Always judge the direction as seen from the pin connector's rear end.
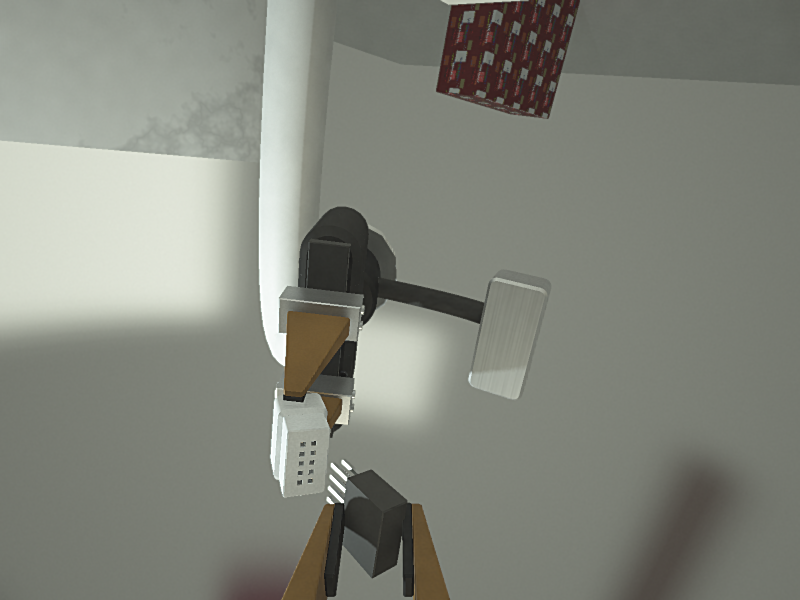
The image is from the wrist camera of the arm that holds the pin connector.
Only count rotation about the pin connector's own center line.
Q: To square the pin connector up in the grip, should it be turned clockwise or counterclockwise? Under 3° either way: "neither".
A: counterclockwise
